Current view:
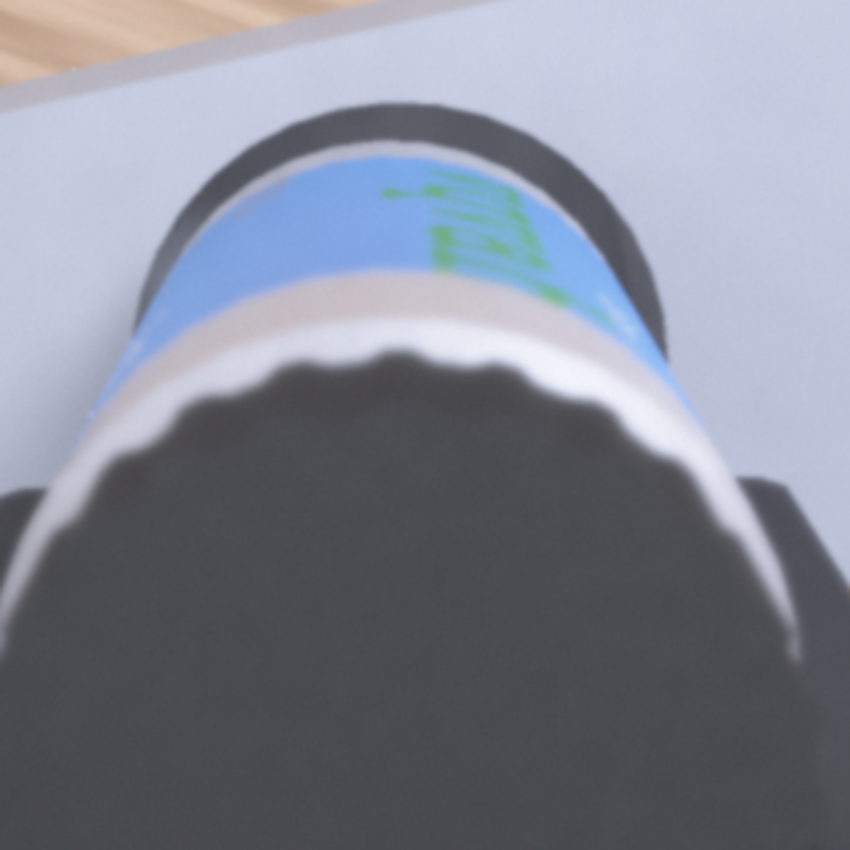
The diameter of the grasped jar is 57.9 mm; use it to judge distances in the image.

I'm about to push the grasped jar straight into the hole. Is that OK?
Yes. It's lined up and straight, so push it straight in.
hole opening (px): (400, 372)
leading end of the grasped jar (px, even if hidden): (390, 382)
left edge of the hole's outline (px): (131, 378)
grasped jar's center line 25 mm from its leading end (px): (391, 450)
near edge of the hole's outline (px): (393, 102)
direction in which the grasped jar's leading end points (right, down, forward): [-0.01, -0.29, 0.96]
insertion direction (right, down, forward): [-0.01, -0.29, 0.96]
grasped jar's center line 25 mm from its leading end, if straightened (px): (391, 450)
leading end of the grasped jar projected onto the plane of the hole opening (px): (390, 368)
